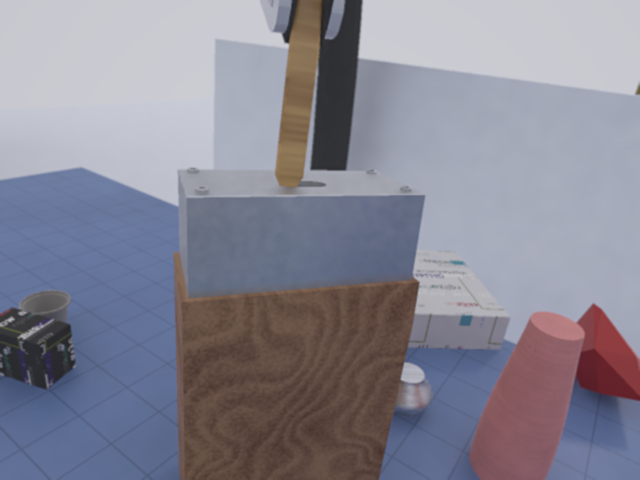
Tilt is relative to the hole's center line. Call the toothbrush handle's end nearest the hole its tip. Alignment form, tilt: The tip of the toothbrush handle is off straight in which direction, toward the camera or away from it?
The tip is off straight by 6° toward the camera.
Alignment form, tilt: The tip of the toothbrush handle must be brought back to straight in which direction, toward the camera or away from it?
The tip must be brought back 6° away from the camera.
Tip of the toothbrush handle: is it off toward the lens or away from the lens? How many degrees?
Toward the lens, 6°
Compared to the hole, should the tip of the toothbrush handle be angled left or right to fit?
Right.
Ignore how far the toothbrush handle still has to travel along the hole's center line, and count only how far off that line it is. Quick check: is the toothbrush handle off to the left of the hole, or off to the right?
It's off to the left.
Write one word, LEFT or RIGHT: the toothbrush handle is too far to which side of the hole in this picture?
LEFT
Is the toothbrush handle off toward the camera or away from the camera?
toward the camera
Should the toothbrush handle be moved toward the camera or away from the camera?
away from the camera
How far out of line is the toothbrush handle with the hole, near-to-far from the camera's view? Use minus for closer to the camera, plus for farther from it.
-8.1 mm
